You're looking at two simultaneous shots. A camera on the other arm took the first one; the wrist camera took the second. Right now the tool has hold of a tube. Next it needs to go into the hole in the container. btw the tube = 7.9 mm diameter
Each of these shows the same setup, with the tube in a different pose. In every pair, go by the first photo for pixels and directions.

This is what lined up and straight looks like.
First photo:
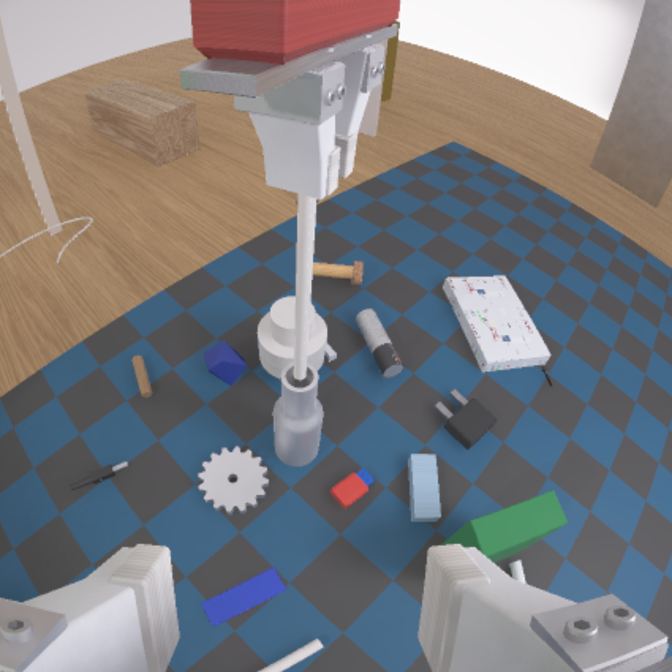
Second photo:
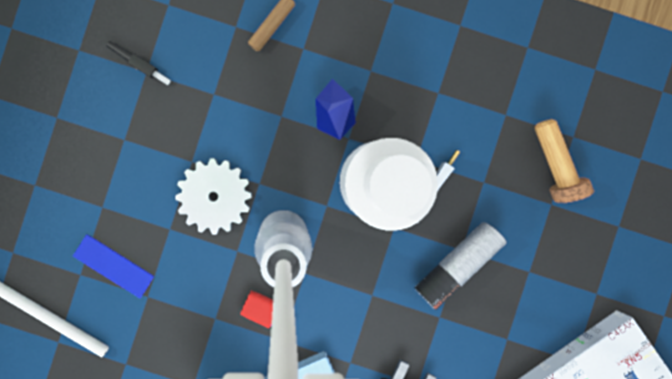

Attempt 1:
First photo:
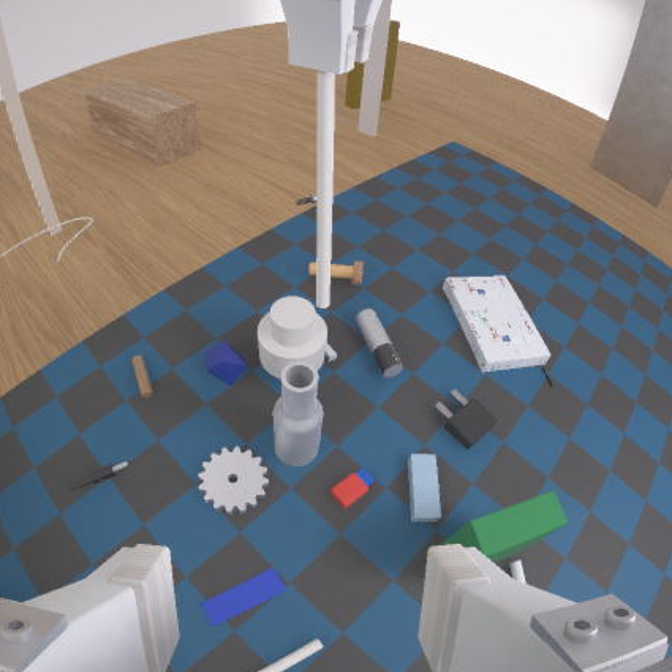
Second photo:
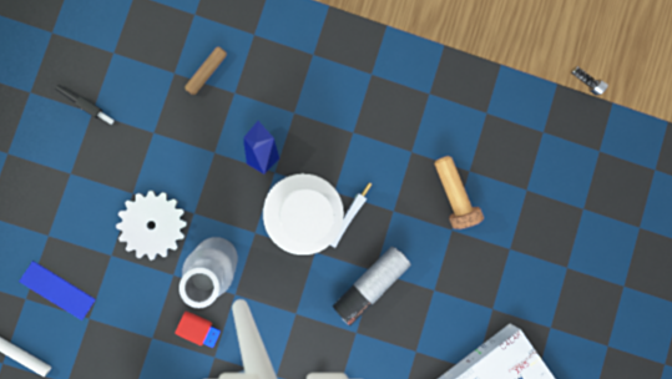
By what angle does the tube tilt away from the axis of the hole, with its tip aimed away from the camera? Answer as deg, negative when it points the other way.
-7
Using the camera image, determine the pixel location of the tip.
x=322, y=304

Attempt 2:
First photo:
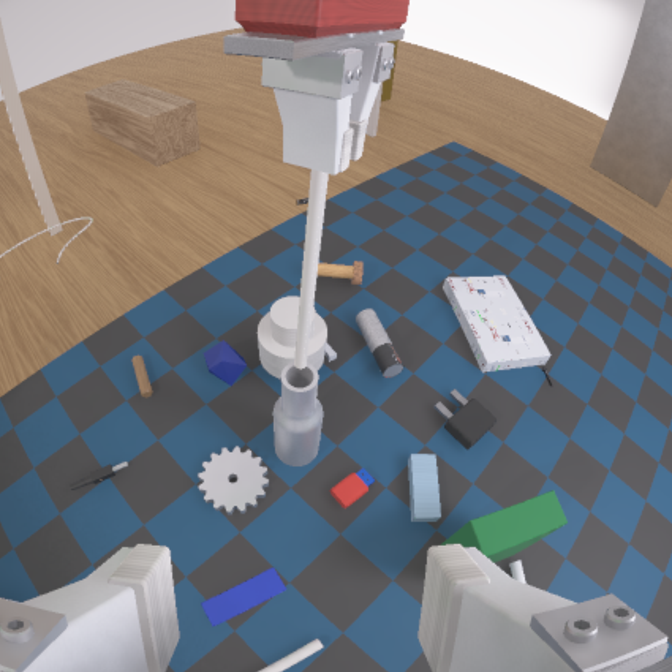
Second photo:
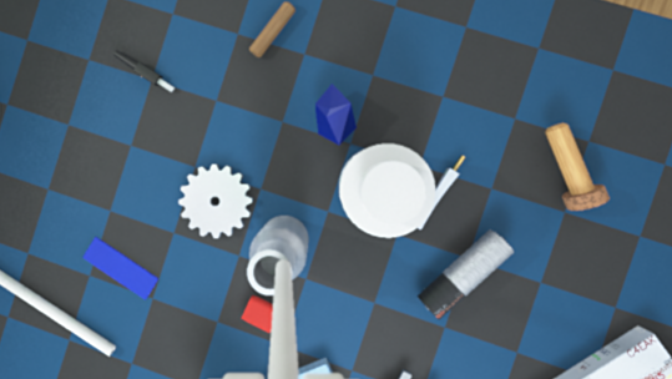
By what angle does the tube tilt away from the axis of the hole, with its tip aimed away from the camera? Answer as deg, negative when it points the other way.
-4
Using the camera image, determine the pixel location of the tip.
x=300, y=364

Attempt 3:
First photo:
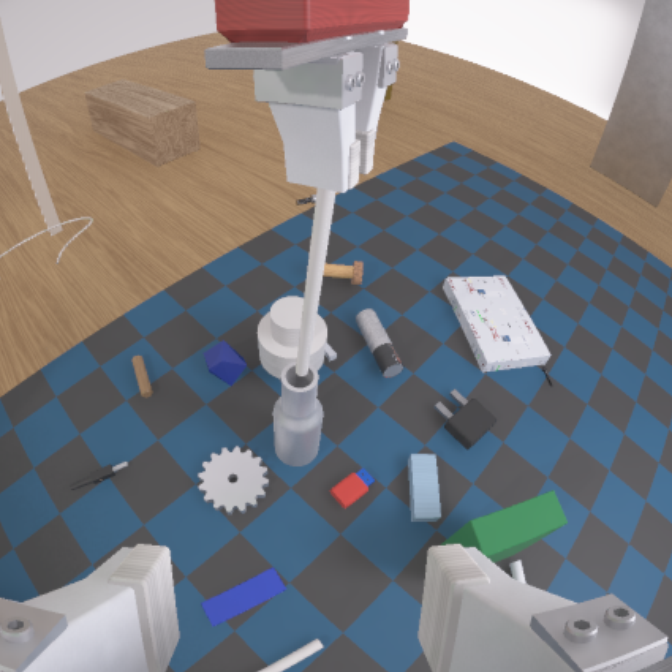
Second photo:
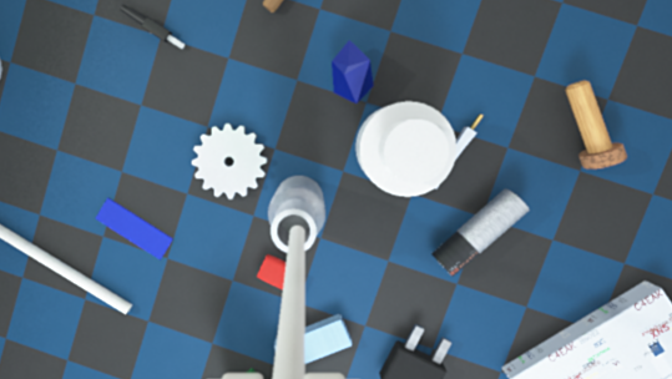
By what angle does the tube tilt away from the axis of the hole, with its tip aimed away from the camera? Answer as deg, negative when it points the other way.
0
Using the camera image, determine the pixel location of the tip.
x=301, y=371

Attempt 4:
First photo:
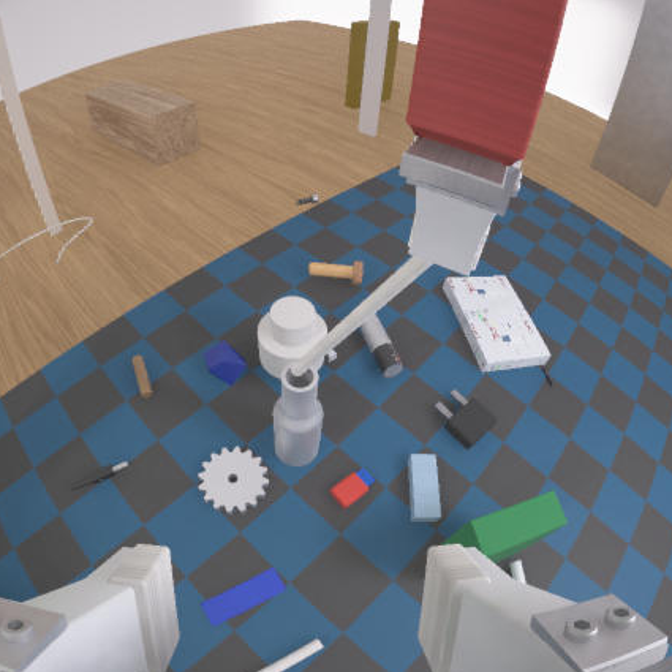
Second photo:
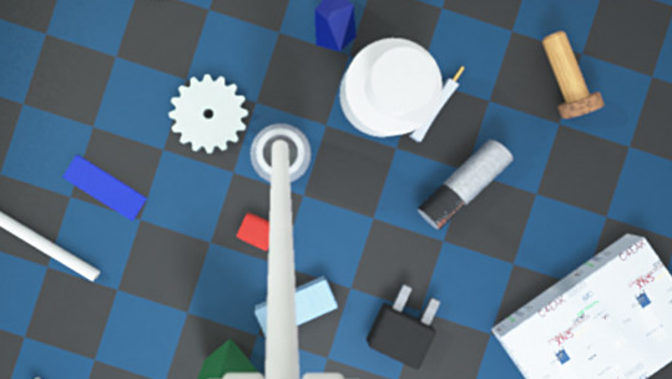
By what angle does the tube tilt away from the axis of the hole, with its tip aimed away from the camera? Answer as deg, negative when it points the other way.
12
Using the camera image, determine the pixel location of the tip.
x=296, y=370
